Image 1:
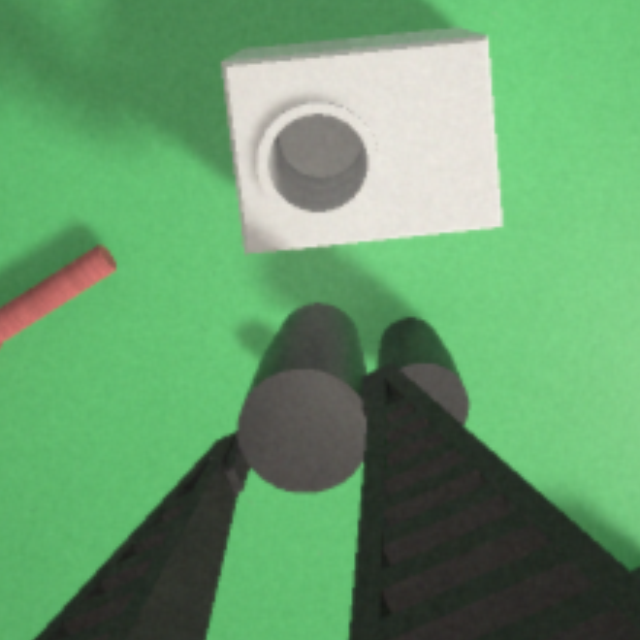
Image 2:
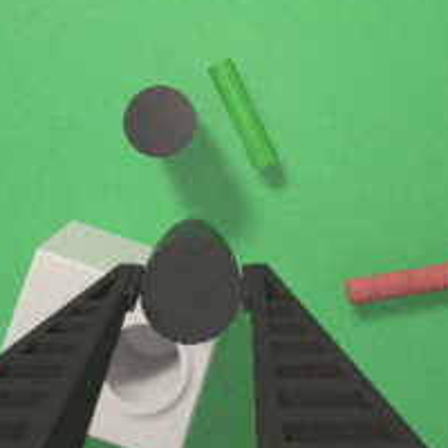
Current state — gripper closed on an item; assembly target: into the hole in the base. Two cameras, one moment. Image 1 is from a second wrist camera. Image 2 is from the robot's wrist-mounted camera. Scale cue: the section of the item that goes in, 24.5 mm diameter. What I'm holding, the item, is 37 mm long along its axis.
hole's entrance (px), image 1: [318, 163]
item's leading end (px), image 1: [318, 342]
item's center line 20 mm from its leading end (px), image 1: [311, 385]
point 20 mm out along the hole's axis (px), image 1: [316, 182]
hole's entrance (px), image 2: [141, 364]
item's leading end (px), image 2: [192, 251]
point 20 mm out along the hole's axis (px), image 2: [131, 394]
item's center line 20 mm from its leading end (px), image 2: [191, 270]
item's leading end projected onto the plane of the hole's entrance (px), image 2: [194, 242]
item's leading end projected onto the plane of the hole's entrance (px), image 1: [319, 322]
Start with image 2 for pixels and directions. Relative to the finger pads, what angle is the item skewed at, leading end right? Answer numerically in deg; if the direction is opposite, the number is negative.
-4
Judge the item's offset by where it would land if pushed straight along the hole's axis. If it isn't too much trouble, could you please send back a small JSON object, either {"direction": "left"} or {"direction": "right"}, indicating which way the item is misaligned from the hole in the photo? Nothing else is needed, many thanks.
{"direction": "right"}
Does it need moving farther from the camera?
Yes.
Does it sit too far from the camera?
No.
